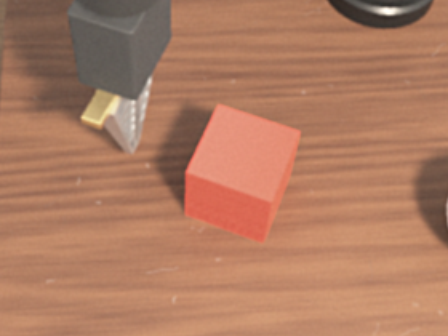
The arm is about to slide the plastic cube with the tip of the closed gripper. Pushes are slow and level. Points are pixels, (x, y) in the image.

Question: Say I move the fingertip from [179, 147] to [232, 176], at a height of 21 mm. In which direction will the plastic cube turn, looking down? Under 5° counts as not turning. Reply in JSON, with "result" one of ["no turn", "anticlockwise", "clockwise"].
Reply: {"result": "no turn"}
